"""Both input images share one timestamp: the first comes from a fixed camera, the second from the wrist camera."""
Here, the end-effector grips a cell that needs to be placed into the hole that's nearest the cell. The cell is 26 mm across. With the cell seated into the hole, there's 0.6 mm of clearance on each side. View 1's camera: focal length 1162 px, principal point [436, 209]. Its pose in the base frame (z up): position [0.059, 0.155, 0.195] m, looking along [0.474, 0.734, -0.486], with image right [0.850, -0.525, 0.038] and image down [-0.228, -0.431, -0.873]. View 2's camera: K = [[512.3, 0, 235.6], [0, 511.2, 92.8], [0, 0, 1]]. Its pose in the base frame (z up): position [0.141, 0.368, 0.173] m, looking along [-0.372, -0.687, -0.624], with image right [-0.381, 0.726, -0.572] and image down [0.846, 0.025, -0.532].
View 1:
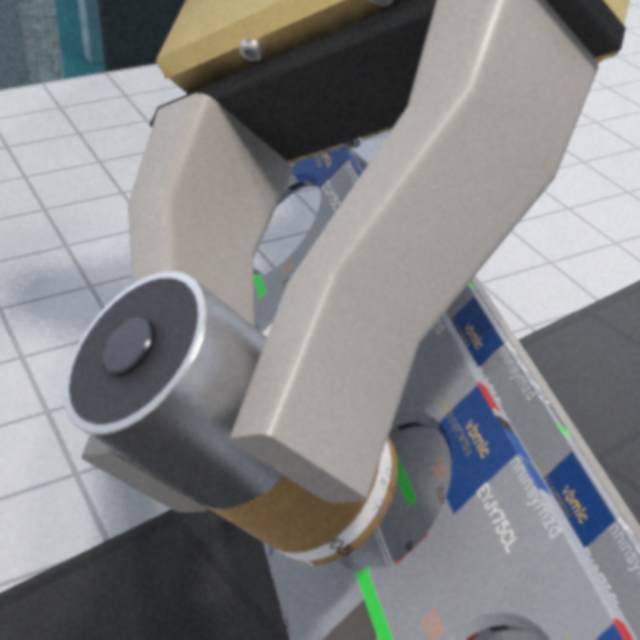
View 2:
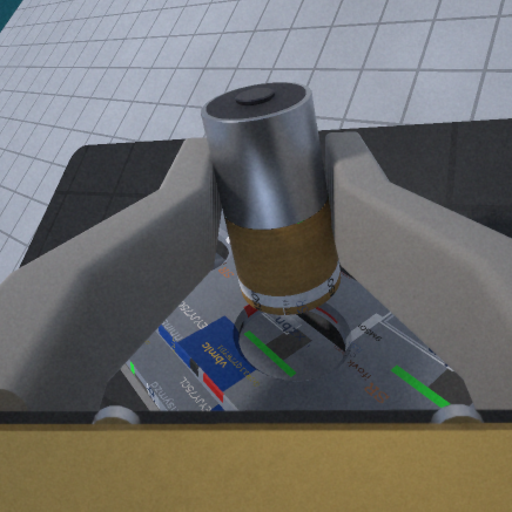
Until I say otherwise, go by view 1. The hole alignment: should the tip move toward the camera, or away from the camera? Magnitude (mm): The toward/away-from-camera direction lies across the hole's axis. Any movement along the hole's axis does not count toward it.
away, 2 mm
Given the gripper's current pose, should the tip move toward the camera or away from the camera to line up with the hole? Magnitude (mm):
away, 2 mm
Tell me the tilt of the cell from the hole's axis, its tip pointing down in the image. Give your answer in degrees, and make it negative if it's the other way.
+4
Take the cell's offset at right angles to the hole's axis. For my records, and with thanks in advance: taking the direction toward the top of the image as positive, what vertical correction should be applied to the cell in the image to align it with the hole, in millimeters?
+5 mm
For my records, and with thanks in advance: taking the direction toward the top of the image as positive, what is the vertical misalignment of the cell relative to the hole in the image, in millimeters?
-5 mm
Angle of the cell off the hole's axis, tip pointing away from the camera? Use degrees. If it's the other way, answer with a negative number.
+9
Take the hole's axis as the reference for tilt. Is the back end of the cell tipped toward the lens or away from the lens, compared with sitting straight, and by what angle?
Toward the lens, 9°
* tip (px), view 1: [334, 490]
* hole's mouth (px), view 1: [387, 489]
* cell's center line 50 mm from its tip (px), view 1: [132, 348]
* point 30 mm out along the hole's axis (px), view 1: [263, 416]
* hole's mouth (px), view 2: [291, 332]
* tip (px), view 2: [290, 280]
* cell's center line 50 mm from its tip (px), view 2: [255, 99]
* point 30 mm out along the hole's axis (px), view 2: [293, 229]
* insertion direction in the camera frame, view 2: [0.02, 0.95, 0.30]
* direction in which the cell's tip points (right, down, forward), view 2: [0.19, 0.94, 0.28]
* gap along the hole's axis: 12 mm
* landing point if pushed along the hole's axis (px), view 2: [289, 317]
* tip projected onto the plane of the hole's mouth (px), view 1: [380, 517]
